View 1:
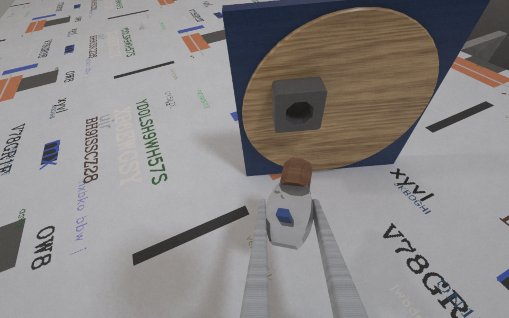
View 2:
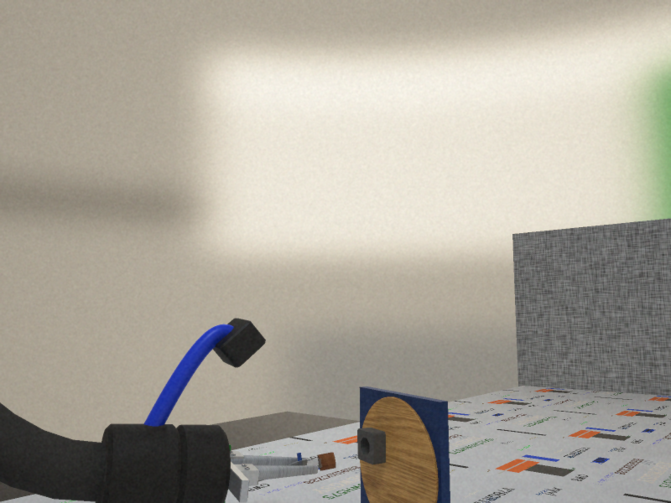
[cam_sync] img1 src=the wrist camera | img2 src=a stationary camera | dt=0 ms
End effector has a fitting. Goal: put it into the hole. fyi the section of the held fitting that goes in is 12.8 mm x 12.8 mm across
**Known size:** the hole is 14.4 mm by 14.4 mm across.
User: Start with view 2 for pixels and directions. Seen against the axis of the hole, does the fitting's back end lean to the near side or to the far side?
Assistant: far side

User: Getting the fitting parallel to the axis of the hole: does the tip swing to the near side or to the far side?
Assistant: far side

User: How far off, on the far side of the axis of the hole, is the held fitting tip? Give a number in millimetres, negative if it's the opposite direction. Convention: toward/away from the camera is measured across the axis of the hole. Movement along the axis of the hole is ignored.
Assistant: 7

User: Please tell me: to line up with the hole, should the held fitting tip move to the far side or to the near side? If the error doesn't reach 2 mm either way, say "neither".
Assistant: near side

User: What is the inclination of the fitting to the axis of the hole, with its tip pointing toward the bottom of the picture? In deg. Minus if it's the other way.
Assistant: -3
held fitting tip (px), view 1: (298, 165)
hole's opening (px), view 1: (299, 113)
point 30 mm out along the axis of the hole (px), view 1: (311, 155)
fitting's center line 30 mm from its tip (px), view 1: (287, 225)
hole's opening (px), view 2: (365, 446)
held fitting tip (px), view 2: (334, 459)
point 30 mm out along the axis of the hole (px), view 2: (334, 450)
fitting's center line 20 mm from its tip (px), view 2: (310, 464)
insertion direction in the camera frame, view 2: [0.88, 0.05, 0.48]
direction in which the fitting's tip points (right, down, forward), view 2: [0.97, -0.12, 0.19]
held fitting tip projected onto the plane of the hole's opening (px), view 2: (362, 456)
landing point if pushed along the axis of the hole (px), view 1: (289, 127)

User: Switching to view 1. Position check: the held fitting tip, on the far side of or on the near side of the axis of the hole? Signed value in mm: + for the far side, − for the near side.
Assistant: 8
